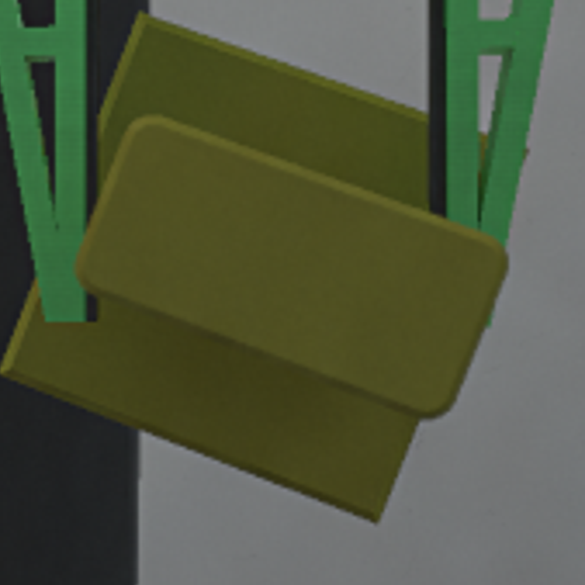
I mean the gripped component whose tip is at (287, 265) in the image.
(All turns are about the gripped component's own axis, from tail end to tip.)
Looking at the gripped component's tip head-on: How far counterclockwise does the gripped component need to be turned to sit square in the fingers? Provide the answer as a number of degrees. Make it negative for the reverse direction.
+21
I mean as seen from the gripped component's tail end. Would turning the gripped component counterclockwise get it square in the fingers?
no
